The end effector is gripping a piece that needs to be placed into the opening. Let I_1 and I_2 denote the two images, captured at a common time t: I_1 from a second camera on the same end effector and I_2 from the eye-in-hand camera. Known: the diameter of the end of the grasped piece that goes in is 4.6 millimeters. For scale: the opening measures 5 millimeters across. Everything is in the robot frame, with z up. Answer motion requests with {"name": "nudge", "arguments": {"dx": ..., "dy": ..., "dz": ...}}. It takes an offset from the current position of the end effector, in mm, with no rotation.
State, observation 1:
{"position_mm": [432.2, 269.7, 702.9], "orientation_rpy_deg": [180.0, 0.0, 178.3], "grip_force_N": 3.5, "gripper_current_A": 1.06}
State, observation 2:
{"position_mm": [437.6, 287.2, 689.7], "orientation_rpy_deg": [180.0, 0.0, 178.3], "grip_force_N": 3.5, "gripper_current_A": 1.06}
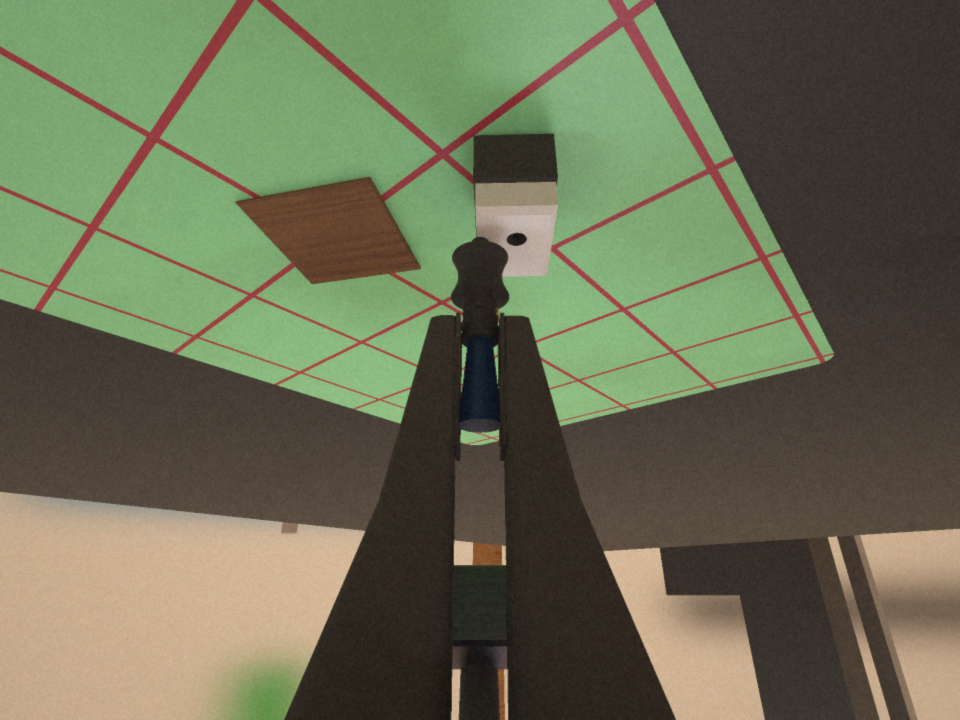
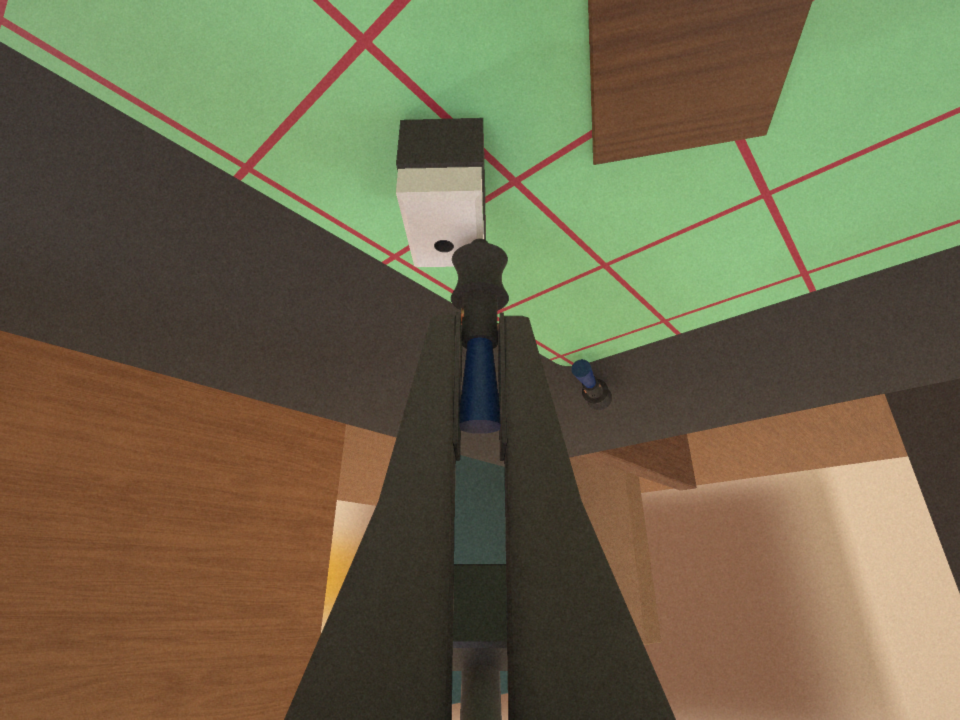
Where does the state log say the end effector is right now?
[437.6, 287.2, 689.7]
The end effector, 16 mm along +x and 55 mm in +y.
{"name": "nudge", "arguments": {"dx": 16.0, "dy": 55.0, "dz": 0.0}}
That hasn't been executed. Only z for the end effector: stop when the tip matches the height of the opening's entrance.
{"name": "nudge", "arguments": {"dx": 0.0, "dy": 0.0, "dz": -0.1}}
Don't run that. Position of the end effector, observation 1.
[432.2, 269.7, 702.9]
